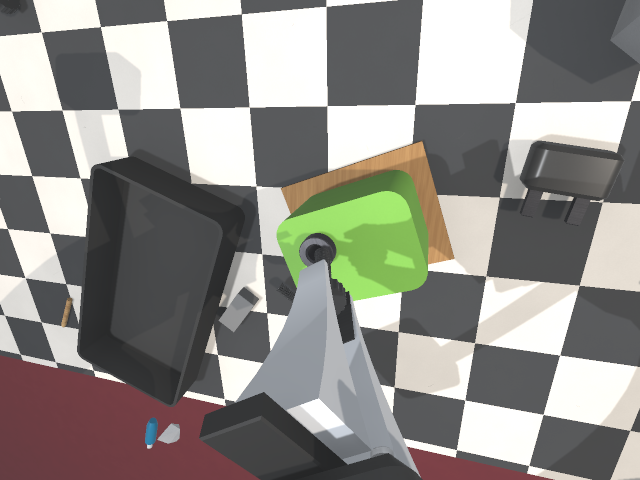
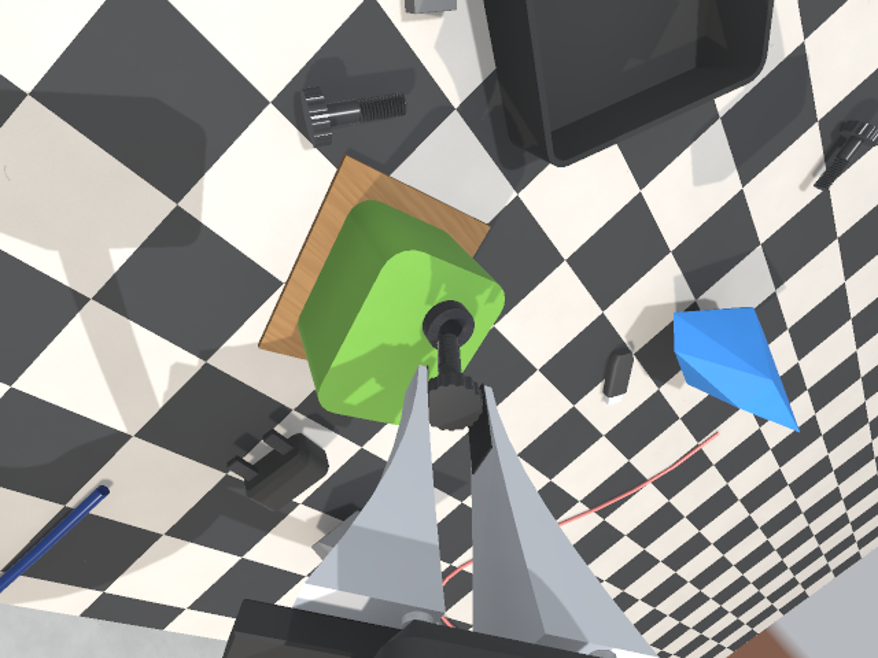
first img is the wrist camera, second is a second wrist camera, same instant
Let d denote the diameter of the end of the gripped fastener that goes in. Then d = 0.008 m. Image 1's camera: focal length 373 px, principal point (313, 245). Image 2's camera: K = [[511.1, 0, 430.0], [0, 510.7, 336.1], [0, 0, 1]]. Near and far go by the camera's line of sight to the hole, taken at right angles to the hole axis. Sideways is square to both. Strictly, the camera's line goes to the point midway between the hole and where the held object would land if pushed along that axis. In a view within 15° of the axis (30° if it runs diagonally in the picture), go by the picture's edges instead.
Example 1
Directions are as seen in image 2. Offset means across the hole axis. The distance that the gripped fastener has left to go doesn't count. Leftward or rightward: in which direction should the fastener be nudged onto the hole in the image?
Rightward
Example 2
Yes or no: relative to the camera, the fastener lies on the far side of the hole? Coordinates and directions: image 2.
Yes
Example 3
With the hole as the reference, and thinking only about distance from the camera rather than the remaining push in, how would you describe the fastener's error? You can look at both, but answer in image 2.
Further from the camera than the target
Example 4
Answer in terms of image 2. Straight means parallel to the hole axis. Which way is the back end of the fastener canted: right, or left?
It's canted left.
